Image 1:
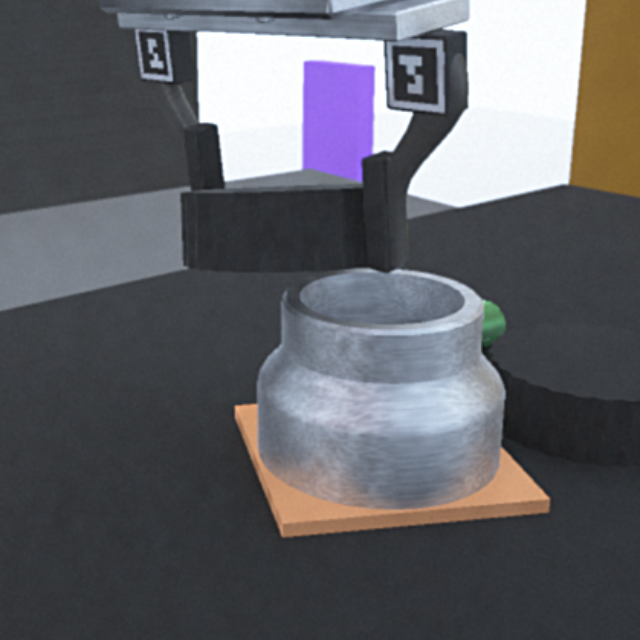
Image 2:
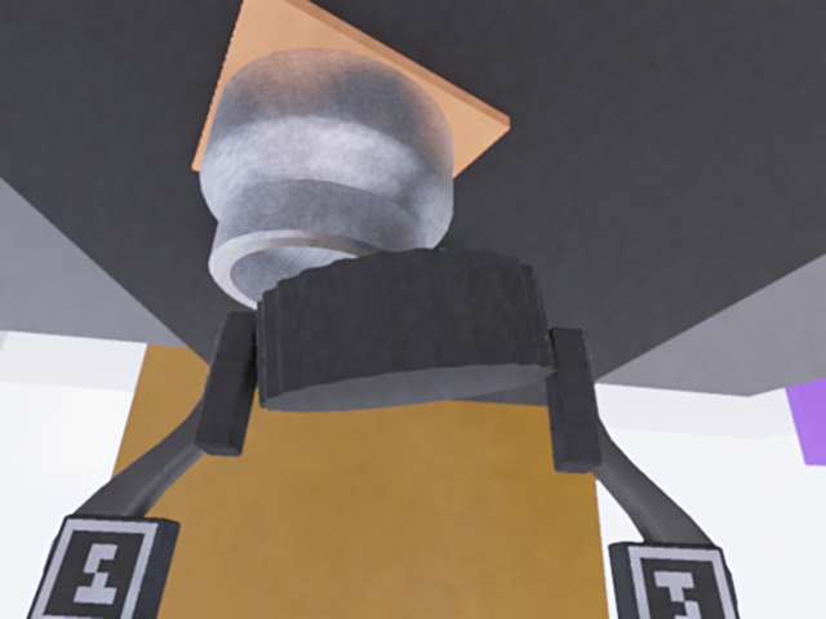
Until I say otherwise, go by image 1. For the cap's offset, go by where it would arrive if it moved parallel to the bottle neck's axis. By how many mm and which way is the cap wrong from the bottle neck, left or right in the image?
23.3 mm left
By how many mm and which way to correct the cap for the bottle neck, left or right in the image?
23.3 mm right
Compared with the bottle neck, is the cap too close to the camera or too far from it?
Too far
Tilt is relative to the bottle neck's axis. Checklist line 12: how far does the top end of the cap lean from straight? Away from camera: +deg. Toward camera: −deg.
11.1°
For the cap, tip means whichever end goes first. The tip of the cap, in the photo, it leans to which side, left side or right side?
right
